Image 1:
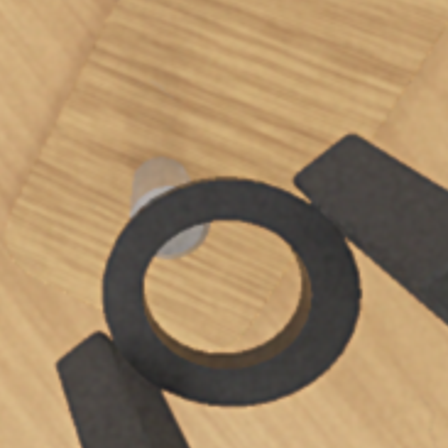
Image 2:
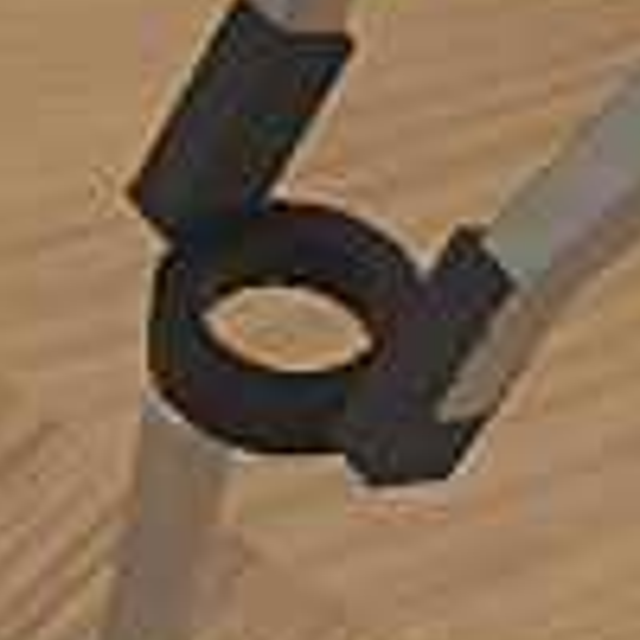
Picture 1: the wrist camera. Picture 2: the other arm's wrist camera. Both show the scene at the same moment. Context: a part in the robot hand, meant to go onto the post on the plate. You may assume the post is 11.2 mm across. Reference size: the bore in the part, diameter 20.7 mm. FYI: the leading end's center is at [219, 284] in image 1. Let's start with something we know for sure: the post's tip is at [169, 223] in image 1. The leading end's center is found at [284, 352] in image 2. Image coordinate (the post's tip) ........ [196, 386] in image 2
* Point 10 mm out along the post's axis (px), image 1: [172, 234]
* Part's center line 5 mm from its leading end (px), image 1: [222, 290]
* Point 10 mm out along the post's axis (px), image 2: [208, 326]
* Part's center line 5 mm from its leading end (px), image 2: [288, 323]
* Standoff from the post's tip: 1 mm
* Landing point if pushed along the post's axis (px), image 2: [282, 358]
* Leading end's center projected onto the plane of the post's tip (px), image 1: [219, 283]

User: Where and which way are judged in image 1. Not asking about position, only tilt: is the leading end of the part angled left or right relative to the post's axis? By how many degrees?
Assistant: 2 degrees right

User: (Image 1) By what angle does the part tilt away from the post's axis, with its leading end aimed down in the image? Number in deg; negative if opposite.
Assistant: 3

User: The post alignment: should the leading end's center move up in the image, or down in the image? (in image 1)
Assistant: Up

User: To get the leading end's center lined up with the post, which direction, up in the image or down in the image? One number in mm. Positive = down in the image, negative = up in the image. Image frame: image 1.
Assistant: -8
